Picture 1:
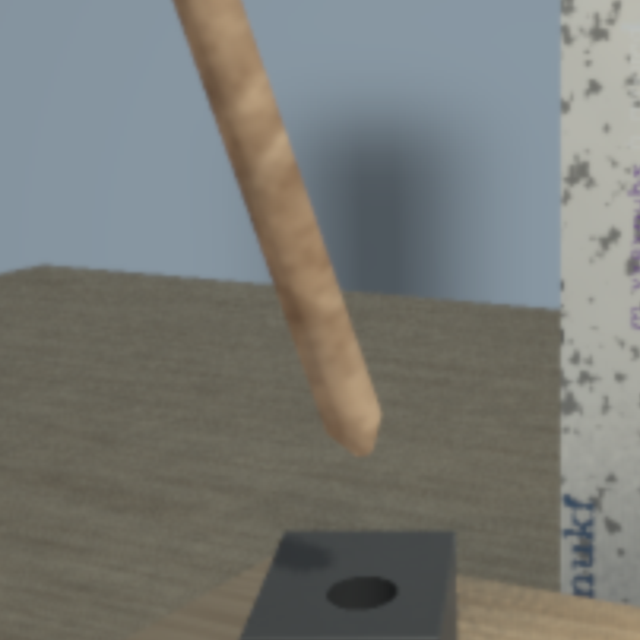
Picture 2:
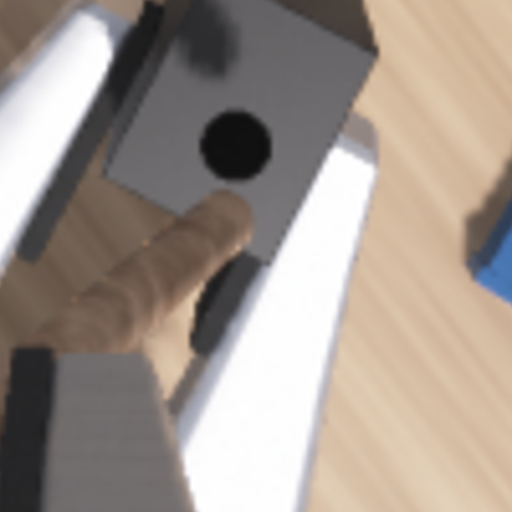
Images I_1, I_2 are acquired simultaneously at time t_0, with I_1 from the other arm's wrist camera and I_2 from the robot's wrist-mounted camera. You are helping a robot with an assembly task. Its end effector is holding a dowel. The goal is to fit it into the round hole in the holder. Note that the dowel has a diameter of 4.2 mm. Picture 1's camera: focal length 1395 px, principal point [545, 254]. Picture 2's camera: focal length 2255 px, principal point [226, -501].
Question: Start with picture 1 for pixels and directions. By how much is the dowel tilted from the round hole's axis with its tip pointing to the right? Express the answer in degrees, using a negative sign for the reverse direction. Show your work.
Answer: Tip at [364, 451]
30 mm back along its center line: [228, 61]
If it were straight, that would be at [350, 40]
The difference has a component of 121.6 px to the left
At about 15.1 px/mm, that's 121.6 / 15.1 = 8.1 mm
Its tail end leans asin(8.1 / 30) = 16° that way, so its tip points to the right
Answer: +16

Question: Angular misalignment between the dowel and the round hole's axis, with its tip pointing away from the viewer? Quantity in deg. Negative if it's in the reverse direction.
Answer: +3

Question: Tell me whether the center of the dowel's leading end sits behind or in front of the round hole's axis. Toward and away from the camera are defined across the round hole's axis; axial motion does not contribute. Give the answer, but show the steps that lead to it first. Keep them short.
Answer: Picture 1: tip at [364, 451], round hole at [362, 592]
Picture 2: tip at [234, 212], round hole at [235, 146]
Let g be the gap along the axis, d the offset away from picture 1's camera, and s the offset to the right in picture 1
s ≈ 0.5 mm
In picture 1 it looks 10.0 mm out along the axis: 0.89 g + 0.46 d = 10.0
In picture 2 it looks 4.5 mm out along the axis: 0.24 g - 0.92 d + 0.32 s = 4.5
Solving: g = 12.0 mm, d = -1.6 mm
Answer: in front

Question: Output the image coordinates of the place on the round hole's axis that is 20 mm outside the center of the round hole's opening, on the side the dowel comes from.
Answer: [353, 343]

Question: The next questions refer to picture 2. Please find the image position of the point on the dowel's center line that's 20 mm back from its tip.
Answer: [146, 287]

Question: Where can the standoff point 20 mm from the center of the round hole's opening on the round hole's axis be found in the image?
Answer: [235, 221]

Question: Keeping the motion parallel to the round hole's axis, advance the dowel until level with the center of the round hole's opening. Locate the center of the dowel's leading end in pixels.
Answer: [235, 167]

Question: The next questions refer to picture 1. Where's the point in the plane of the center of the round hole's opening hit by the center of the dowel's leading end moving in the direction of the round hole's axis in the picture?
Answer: [369, 601]

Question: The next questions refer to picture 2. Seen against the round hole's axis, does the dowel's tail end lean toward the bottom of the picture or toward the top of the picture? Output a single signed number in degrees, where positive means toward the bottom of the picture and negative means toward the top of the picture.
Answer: -2

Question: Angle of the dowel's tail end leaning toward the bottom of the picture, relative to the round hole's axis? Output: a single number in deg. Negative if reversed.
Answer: -2
